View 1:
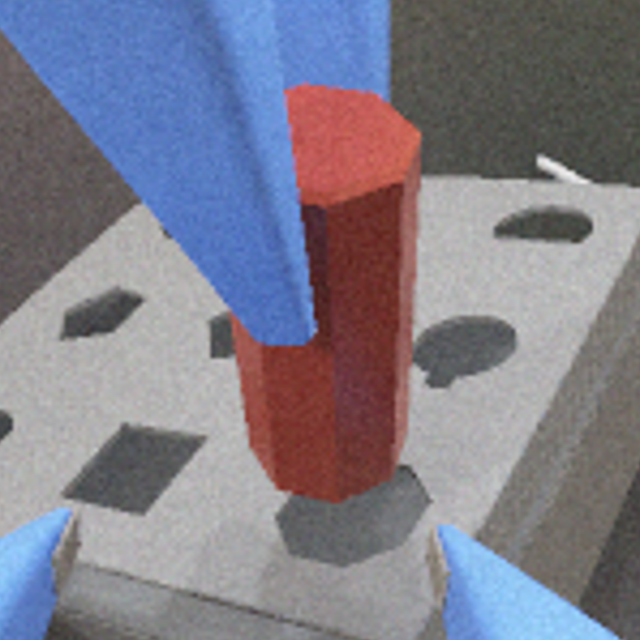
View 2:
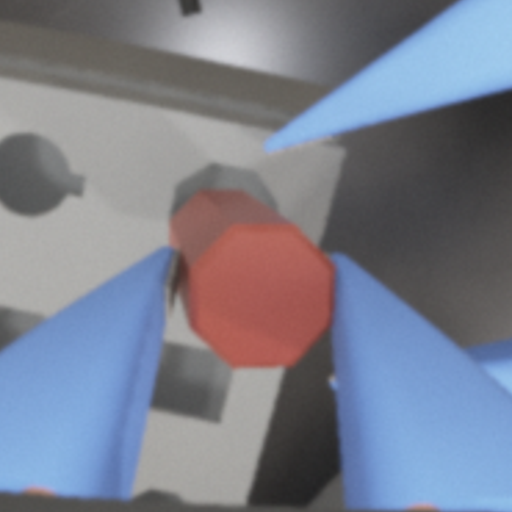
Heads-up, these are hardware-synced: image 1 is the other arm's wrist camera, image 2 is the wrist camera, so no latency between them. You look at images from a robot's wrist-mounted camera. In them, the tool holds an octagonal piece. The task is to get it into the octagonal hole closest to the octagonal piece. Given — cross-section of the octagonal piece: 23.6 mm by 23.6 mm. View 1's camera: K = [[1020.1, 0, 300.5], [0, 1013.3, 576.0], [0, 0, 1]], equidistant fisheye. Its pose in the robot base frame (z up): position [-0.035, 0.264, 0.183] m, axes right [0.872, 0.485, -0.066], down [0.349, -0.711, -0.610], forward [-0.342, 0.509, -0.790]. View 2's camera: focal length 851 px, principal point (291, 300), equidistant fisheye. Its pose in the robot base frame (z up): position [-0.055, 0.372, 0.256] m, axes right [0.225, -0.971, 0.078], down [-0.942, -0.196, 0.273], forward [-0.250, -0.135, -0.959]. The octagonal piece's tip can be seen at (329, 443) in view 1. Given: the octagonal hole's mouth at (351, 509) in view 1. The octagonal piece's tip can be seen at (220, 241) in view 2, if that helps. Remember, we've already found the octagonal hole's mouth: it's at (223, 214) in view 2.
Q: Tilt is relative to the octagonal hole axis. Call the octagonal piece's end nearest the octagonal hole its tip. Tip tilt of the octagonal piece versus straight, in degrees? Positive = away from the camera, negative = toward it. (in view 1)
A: +16°

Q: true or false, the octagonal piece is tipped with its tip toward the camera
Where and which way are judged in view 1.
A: false

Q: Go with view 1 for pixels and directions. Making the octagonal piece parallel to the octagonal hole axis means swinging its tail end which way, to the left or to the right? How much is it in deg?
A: Left, 9°
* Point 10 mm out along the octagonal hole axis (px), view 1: (337, 465)
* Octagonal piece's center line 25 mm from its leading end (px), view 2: (234, 260)
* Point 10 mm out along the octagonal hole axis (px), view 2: (221, 231)
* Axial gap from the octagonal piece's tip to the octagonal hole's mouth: 0.0147 m
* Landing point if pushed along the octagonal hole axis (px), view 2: (223, 216)
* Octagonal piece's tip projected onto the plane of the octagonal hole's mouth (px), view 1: (349, 508)

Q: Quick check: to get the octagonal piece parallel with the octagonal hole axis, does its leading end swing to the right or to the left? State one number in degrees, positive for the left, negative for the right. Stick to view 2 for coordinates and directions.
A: -8

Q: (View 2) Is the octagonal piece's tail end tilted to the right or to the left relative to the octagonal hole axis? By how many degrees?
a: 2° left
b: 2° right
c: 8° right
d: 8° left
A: c
